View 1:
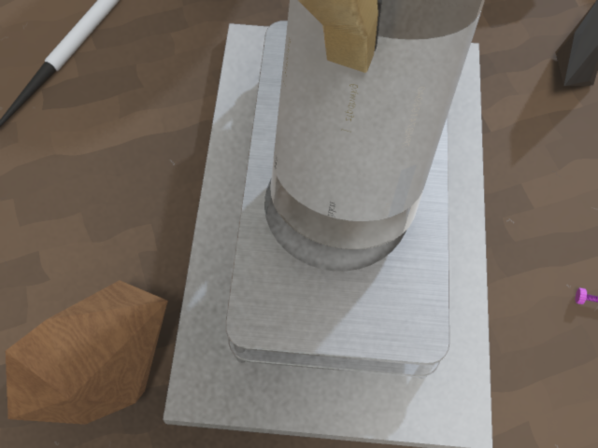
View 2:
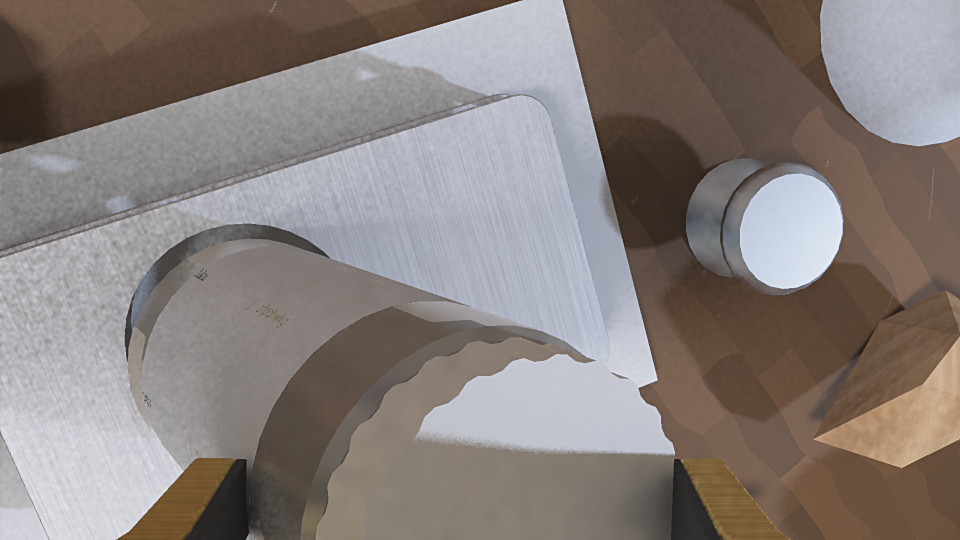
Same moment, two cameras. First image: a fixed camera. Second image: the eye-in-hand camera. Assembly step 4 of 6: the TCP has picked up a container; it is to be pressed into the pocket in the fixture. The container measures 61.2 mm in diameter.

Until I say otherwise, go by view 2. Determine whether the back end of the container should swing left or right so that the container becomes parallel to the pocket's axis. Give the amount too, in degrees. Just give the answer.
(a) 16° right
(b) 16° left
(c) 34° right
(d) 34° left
b

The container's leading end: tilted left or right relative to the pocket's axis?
left

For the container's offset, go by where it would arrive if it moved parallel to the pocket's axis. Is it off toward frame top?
No

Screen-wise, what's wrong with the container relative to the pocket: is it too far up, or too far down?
It's too far down on the screen.

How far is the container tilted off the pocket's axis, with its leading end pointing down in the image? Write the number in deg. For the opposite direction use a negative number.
1

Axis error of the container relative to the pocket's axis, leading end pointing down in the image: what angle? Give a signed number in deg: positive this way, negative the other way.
1

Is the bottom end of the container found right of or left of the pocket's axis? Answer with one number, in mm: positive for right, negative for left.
-0.2
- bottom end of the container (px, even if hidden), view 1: [343, 196]
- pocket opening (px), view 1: [337, 203]
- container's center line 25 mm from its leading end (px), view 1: [352, 151]
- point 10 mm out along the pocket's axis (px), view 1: [339, 192]
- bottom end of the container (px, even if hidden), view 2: [247, 352]
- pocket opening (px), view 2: [246, 337]
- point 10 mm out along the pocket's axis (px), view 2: [247, 347]
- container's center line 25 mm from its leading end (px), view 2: [279, 375]
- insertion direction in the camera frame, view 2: [-0.26, -0.19, 0.95]
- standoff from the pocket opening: 8.2 mm
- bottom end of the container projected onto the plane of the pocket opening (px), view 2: [246, 344]
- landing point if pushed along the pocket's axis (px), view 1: [341, 205]

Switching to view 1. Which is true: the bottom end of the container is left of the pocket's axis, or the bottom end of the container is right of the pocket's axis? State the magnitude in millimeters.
1.9 mm right

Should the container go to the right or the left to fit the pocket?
It should go to the left.

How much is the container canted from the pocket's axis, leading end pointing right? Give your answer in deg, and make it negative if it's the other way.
-2
